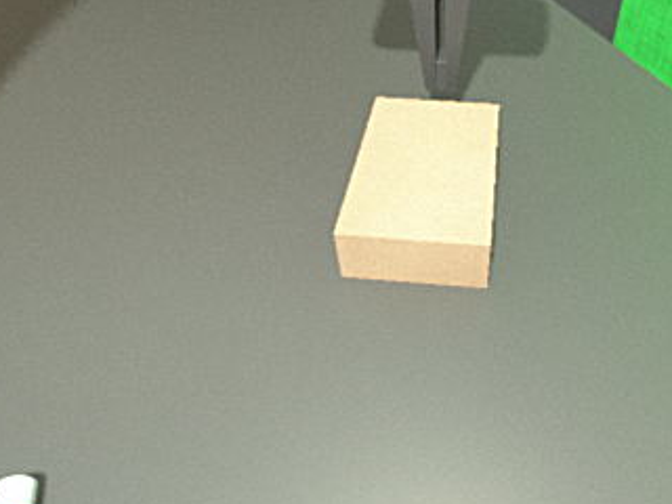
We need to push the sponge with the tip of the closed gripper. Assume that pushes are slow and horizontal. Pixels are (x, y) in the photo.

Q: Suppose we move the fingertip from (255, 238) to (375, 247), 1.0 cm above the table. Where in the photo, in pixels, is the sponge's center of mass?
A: (426, 183)

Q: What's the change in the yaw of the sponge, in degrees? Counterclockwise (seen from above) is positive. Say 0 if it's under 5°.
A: 17
